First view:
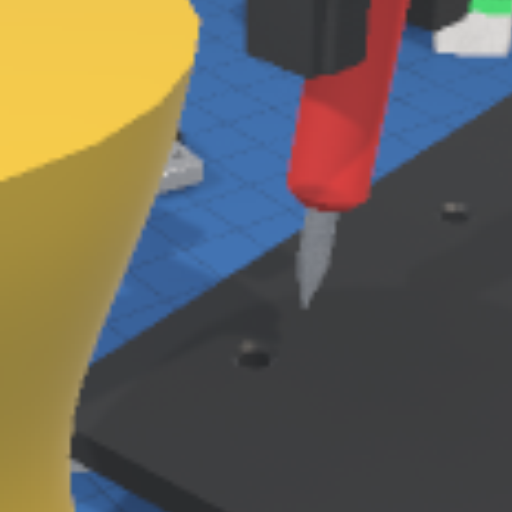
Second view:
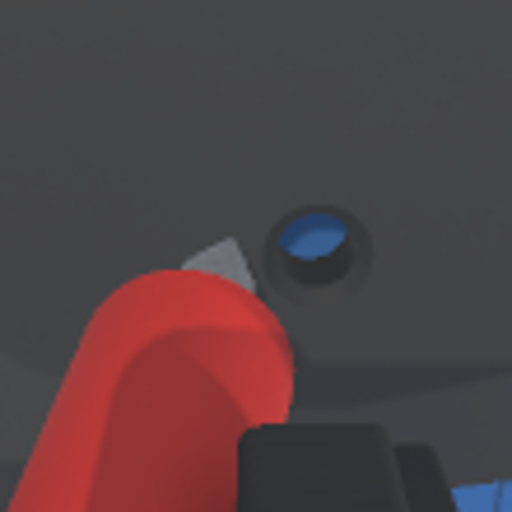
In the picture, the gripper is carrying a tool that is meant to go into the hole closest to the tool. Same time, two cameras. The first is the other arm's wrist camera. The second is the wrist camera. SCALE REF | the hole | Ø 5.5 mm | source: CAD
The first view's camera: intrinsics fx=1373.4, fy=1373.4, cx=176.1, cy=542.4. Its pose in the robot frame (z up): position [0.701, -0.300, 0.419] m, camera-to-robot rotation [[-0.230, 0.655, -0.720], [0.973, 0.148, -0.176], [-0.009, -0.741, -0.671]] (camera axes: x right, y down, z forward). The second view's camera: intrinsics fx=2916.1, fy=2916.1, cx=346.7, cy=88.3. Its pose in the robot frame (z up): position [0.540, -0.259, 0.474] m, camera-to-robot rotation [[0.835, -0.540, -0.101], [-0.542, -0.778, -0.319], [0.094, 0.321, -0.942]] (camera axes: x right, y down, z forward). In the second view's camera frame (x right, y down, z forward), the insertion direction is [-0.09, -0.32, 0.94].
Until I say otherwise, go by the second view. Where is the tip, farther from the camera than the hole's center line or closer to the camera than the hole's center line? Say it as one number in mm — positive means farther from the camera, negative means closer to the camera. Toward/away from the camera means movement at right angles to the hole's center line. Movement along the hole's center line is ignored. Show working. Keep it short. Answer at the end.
The second view: tip at (229,243), hole at (318,256)
The first view: tip at (304,307), hole at (254,354)
Let g be the gap along the axis, d the offset away from the second view's camera, and s the offset to the right in the second view
s ≈ -5.7 mm
In the second view it looks -2.1 mm out along the axis: 0.38 g + 0.92 d + 0.03 s = -2.1
In the first view it looks 7.9 mm out along the axis: 0.83 g + 0.31 d - 0.47 s = 7.9
Solving: g = 8.4 mm, d = -5.6 mm
=> -5.6
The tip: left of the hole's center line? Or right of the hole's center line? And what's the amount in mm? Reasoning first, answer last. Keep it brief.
Tip at (229,243), hole at (318,256)
Gap along the axis ≈ 8.4 mm
Pushed straight in, it lands at (223,198)
Its miss has a component of 82.3 px left
Scale that way ≈ 14.52 px/mm
Offset = 82.3 / 14.52 = 5.7 mm
=> Left, 5.7 mm
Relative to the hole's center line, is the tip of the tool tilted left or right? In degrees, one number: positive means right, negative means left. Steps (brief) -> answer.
Tip at (229,243)
30 mm back along its center line: (161,442)
If it were straight, that would be at (260,442)
The difference has a component of 96.8 px left
At about 17.85 px/mm, that's 96.8 / 17.85 = 5.4 mm
Its back end leans asin(5.4 / 30) = 10° that way, so its tip points right
=> 10
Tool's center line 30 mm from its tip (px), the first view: (338,126)
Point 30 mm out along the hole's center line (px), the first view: (260,190)
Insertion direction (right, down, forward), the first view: [0.01, 0.74, 0.67]
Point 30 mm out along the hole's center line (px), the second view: (360,445)
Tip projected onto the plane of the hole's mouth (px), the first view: (301,350)
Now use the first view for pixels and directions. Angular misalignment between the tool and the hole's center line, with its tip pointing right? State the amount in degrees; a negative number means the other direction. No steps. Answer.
-7
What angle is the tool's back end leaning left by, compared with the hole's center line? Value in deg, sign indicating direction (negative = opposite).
-7
